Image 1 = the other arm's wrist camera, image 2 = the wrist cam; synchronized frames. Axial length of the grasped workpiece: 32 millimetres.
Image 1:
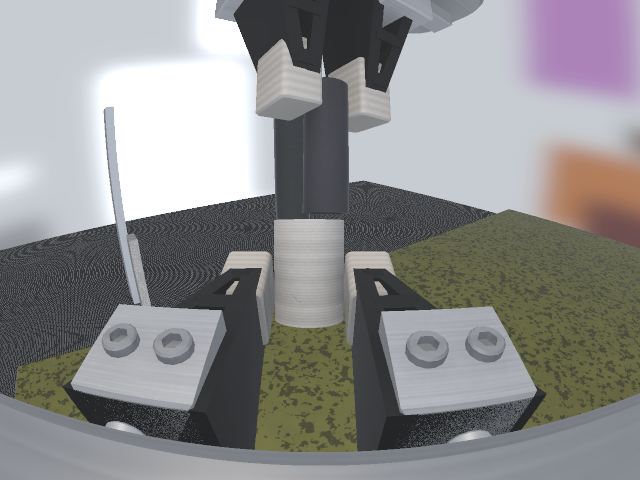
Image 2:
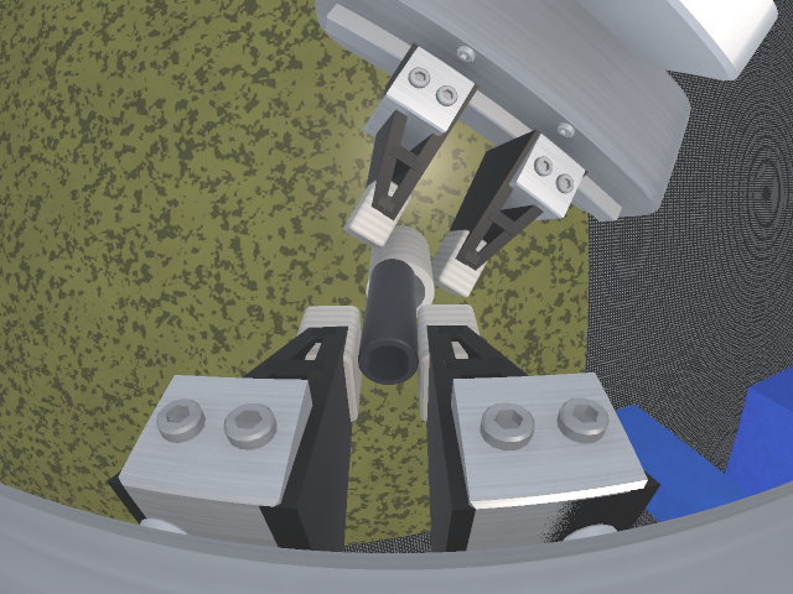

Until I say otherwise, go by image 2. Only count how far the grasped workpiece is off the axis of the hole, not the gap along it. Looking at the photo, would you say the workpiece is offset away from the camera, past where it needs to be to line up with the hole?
No
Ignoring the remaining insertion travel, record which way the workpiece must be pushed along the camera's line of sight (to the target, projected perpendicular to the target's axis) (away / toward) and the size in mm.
Away, 4.5 mm
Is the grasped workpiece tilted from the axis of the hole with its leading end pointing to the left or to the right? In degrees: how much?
0.4° right
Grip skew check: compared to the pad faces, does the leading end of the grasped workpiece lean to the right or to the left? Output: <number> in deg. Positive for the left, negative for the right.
-0.7
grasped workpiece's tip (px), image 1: [325, 213]
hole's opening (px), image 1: [309, 220]
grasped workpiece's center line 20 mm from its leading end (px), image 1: [326, 129]
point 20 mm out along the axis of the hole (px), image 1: [309, 138]
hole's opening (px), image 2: [400, 292]
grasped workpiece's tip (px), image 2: [392, 279]
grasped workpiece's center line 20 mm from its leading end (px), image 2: [390, 326]
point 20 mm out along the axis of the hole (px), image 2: [399, 340]
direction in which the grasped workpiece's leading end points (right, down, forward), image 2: [0.02, -0.50, 0.86]
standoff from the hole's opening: 1.5 mm
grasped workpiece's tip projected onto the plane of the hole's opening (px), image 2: [392, 276]
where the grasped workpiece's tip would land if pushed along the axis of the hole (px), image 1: [325, 219]
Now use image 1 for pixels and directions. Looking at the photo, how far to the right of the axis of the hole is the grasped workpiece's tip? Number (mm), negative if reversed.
3.9
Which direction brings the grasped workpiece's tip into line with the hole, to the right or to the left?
left
